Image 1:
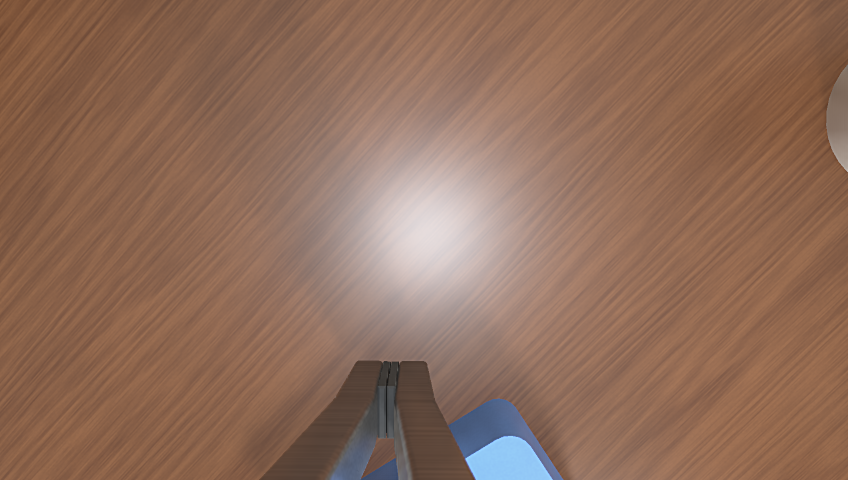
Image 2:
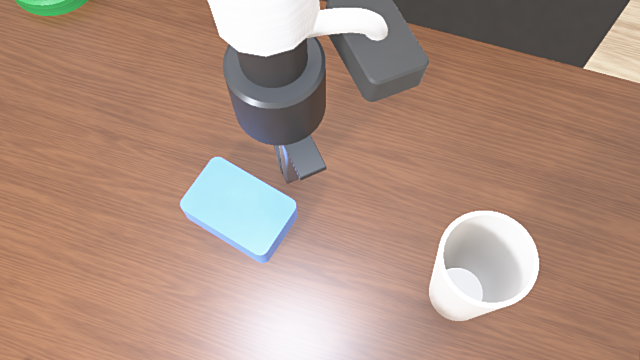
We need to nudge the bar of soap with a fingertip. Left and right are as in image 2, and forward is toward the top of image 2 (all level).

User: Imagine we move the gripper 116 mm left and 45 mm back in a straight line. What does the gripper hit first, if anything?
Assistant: The bar of soap
